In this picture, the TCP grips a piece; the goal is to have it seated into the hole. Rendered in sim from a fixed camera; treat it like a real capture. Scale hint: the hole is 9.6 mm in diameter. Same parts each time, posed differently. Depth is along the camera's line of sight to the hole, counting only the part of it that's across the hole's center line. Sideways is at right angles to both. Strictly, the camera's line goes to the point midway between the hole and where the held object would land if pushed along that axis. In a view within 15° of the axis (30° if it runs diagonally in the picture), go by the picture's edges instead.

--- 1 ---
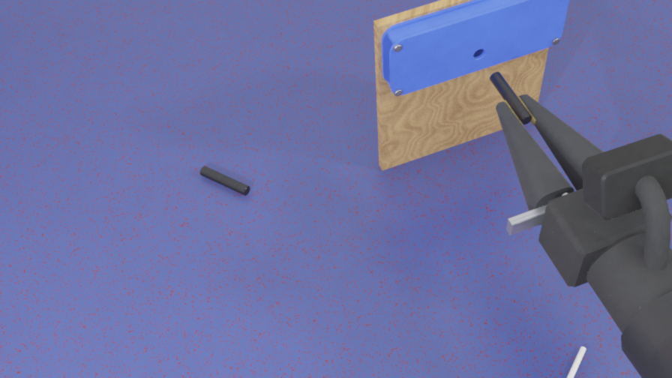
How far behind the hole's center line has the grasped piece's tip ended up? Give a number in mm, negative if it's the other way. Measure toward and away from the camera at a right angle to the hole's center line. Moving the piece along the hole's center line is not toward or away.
0.0
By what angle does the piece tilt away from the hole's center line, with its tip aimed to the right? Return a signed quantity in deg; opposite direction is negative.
0

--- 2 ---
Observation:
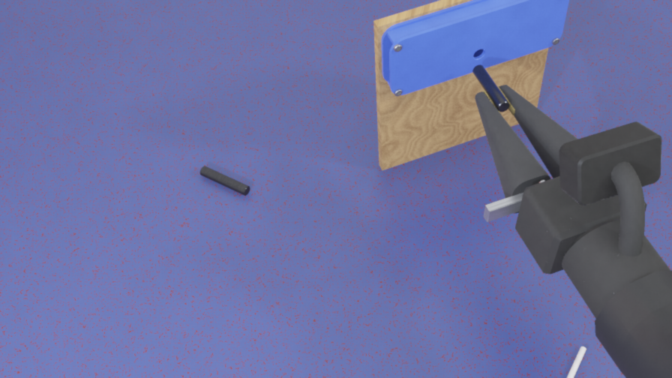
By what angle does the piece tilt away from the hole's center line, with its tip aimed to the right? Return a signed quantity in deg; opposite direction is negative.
0

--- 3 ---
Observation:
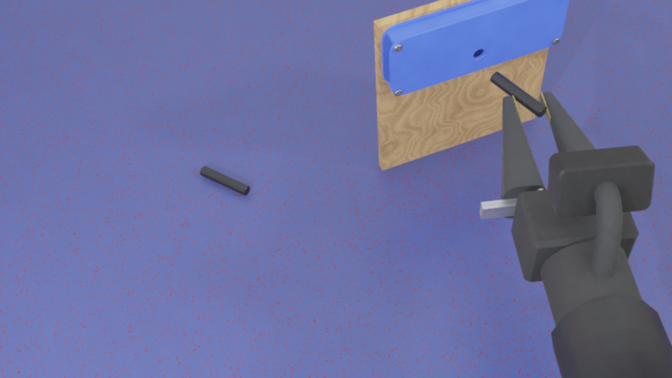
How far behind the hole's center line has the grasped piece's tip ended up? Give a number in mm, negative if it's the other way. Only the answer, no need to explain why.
+1.9
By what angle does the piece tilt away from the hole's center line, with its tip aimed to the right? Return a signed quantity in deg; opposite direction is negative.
-16

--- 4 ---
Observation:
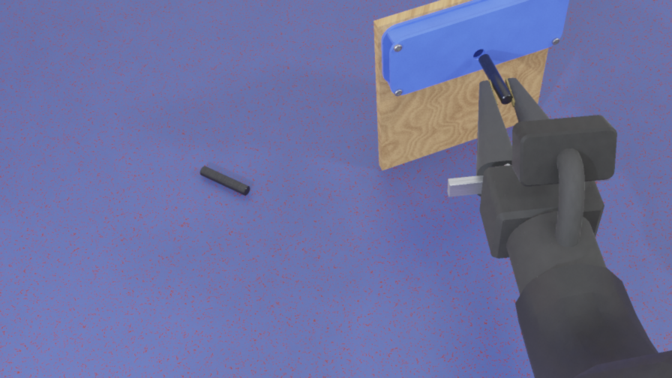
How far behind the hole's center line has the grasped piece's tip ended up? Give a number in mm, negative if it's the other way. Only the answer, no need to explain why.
-1.5
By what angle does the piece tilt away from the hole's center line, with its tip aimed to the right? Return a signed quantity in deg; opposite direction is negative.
+4

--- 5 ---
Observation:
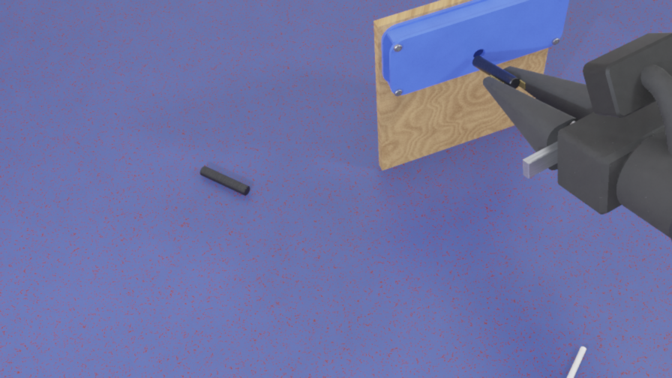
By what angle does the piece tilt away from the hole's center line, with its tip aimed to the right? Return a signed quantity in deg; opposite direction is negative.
-15
